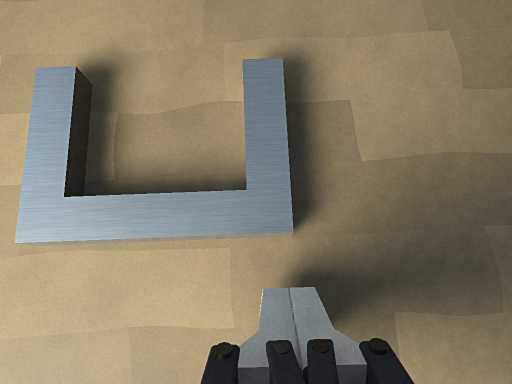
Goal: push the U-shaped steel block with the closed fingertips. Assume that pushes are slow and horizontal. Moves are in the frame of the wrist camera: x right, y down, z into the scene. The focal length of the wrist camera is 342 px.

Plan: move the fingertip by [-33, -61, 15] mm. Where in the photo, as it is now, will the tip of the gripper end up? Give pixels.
[204, 149]

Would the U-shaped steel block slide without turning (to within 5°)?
No.

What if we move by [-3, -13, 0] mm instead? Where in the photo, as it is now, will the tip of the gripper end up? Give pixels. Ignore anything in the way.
[280, 277]

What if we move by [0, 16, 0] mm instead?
[288, 358]

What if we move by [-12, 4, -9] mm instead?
[256, 333]
